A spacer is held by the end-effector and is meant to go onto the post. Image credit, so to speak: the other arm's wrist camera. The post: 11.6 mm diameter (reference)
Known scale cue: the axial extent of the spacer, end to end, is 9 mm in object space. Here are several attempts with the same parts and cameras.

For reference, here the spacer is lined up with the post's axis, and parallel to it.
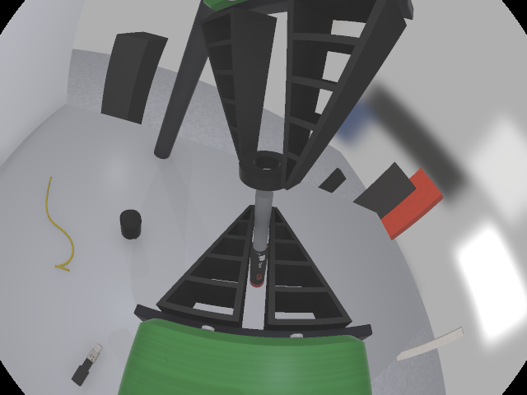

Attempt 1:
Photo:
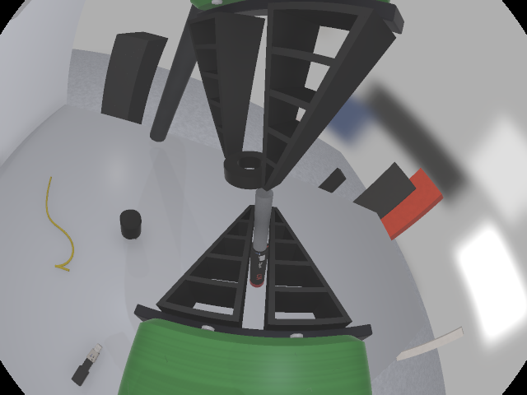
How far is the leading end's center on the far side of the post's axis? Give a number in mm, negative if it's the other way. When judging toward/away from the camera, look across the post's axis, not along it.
6
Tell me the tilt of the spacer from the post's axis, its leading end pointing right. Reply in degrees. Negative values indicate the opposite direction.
0

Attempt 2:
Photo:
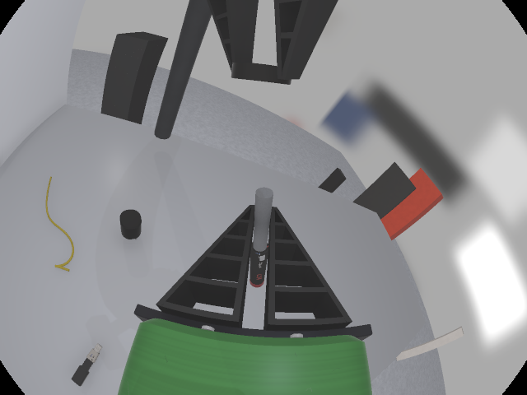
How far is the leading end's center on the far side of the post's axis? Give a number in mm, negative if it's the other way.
13
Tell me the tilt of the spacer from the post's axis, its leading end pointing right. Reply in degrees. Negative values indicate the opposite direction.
-4

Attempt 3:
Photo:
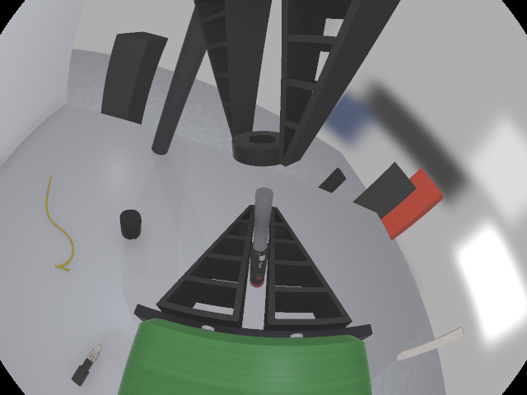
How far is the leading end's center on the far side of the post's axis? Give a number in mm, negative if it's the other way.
-3
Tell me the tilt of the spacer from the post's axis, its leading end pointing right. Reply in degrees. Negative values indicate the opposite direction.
4

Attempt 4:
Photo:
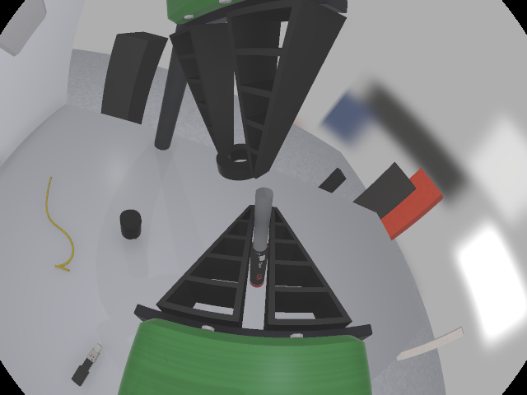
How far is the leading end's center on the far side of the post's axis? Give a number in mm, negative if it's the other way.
18
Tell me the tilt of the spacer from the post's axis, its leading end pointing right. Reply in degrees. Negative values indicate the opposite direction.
4

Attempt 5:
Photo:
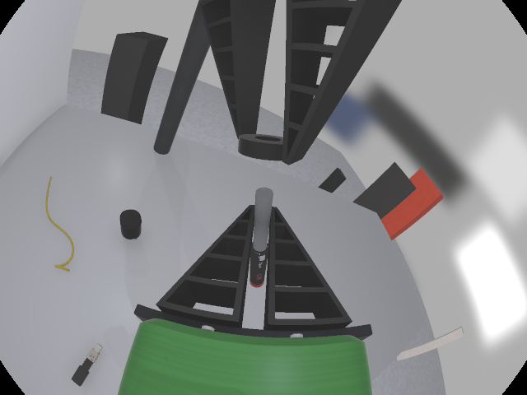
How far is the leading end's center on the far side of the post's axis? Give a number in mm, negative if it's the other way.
2
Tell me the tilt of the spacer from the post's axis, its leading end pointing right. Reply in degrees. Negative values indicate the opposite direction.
-2

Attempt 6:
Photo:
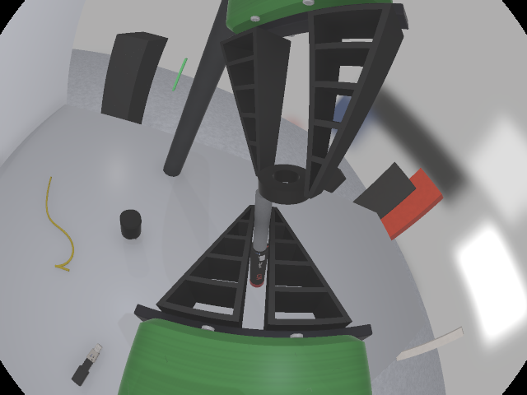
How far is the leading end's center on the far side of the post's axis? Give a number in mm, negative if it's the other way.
-5
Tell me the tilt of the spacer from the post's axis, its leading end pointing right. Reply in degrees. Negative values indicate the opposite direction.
5

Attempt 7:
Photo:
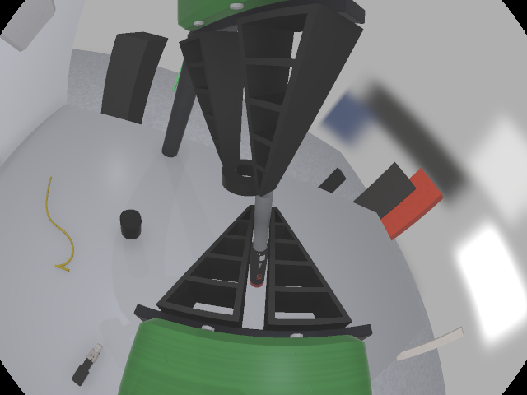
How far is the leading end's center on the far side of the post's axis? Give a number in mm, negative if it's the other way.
7
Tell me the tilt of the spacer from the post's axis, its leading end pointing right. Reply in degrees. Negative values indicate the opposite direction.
-4
